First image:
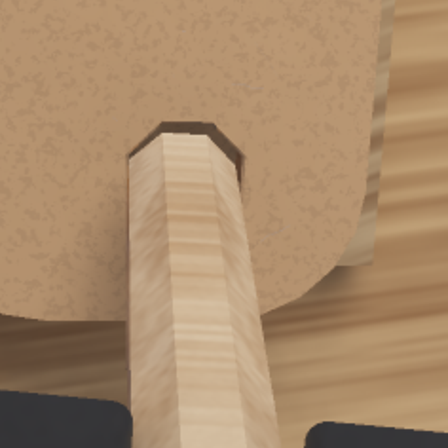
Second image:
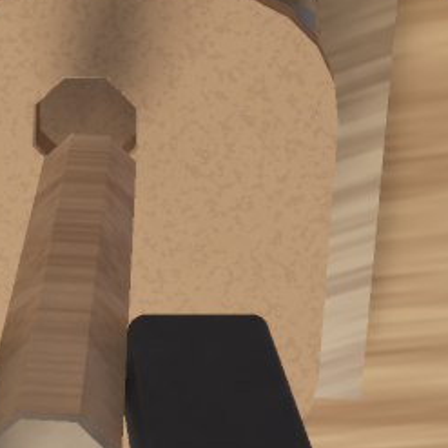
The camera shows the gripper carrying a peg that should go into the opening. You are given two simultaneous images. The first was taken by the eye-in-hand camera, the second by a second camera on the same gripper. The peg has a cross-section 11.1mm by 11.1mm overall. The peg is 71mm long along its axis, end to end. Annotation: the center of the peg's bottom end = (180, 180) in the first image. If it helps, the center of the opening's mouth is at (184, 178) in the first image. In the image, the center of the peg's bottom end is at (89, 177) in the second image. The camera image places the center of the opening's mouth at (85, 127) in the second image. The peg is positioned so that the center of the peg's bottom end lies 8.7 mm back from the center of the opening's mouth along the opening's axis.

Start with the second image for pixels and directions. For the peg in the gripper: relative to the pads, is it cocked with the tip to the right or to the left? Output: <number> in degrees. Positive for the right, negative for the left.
6

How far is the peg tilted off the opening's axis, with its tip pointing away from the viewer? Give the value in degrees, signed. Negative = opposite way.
4

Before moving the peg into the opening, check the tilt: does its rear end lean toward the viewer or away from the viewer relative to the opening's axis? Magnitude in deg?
Toward, 4°

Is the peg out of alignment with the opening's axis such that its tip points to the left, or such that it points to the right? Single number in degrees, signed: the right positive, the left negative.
-1

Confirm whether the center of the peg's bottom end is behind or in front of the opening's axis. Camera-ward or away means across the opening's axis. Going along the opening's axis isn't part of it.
Behind

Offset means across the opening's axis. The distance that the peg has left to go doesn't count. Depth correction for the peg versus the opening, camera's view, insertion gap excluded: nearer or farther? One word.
nearer
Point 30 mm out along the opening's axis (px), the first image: (209, 295)
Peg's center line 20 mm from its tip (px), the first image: (187, 272)
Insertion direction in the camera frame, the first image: [-0.09, -0.30, 0.95]
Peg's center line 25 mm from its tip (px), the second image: (78, 254)
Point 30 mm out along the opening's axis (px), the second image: (61, 226)
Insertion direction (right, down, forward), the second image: [0.14, -0.42, 0.89]
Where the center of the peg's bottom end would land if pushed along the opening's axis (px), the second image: (95, 150)
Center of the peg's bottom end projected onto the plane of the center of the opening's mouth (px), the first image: (174, 152)

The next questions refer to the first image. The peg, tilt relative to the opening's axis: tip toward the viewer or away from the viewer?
Toward
